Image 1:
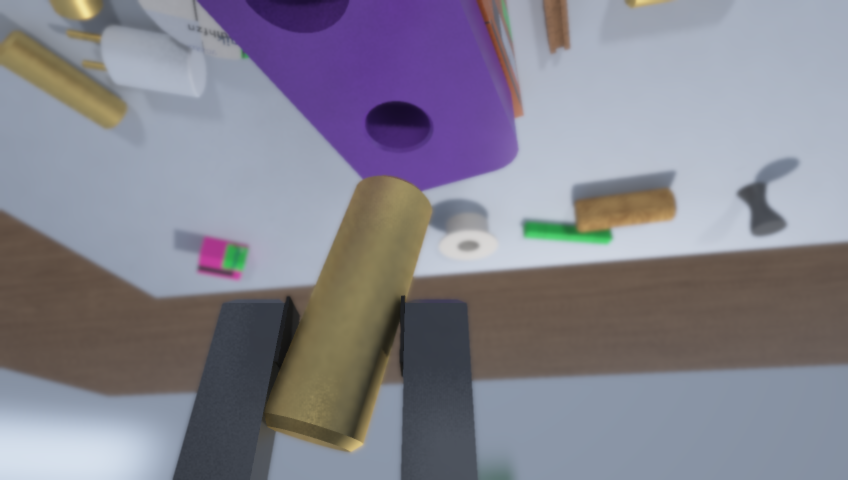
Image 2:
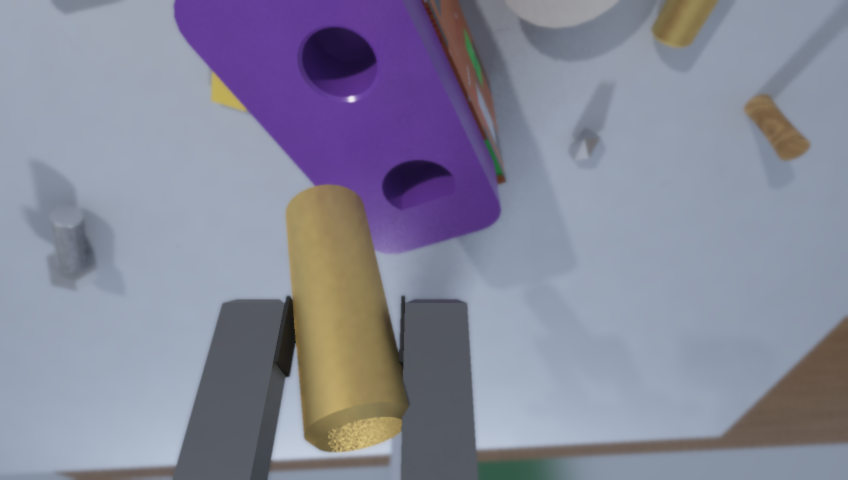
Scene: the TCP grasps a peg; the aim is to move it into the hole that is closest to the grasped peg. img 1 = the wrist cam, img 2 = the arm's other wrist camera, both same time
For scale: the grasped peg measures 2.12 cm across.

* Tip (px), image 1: [395, 196]
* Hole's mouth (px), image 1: [397, 128]
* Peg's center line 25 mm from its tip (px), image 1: [366, 278]
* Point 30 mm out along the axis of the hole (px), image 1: [394, 198]
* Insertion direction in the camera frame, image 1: [0.00, -0.86, 0.51]
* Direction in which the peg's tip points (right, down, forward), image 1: [0.25, -0.83, 0.50]
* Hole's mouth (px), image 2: [339, 66]
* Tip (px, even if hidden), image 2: [325, 208]
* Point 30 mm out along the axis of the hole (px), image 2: [326, 126]
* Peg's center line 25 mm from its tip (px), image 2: [336, 281]
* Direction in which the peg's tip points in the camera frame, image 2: [-0.25, -0.75, 0.61]
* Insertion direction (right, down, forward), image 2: [0.00, -0.77, 0.64]
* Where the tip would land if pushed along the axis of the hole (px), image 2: [342, 116]
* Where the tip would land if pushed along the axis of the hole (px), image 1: [399, 87]

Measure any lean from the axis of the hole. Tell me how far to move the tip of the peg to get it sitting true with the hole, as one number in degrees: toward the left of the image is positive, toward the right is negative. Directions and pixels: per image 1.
14°

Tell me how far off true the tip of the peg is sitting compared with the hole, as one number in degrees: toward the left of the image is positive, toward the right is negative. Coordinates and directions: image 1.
-14°

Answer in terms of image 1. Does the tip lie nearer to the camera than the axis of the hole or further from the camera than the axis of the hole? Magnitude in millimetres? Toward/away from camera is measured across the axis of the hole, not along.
18.2 mm nearer

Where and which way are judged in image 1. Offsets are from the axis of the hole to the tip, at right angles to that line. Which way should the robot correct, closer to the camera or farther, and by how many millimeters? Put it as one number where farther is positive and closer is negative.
+18.2 mm

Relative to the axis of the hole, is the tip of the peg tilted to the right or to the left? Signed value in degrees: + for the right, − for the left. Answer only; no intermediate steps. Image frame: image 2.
-14

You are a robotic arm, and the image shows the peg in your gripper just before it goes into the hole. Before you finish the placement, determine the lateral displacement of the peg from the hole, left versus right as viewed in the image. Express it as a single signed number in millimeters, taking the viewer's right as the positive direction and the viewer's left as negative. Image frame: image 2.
+4.0 mm

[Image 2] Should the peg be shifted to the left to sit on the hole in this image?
Yes
